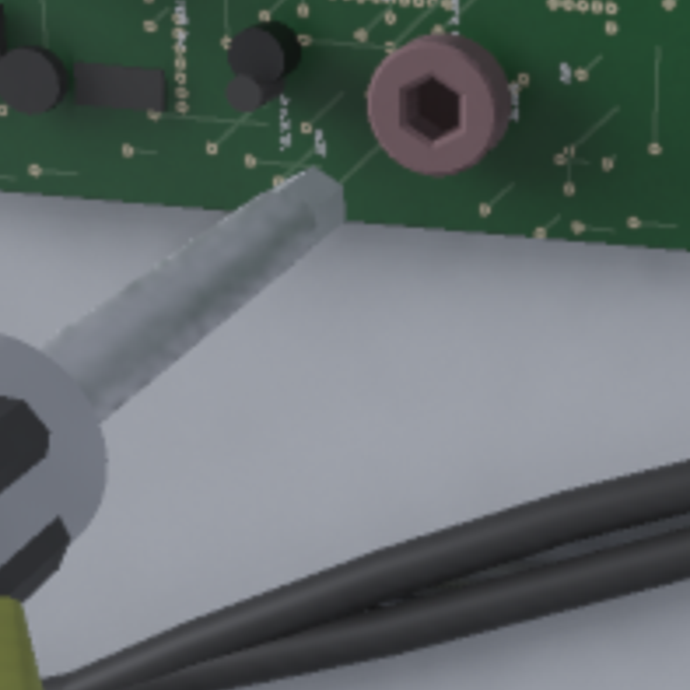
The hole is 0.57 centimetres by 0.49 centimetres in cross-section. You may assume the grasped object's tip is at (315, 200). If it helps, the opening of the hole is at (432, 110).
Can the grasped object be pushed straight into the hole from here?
Yes. It's lined up and straight, so push it straight in.
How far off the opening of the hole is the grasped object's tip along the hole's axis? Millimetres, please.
Can't tell exactly when looking along the axis: roughly 28 to 53 mm. A side view would help.
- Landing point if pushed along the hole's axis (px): (435, 110)
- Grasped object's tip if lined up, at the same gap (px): (311, 200)
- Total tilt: 0.1 deg
